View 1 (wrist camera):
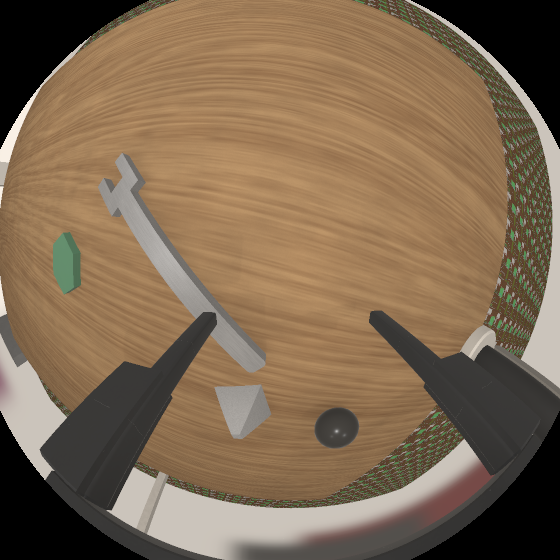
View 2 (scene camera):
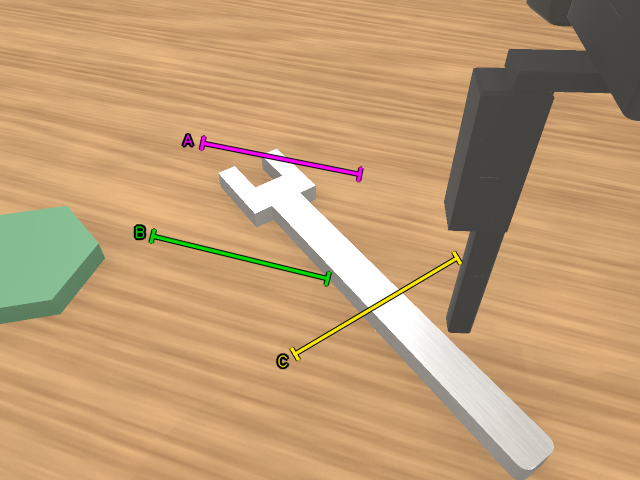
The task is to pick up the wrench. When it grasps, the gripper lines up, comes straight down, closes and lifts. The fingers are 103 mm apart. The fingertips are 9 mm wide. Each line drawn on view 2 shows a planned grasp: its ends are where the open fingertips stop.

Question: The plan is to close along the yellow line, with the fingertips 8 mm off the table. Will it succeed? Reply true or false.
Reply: true
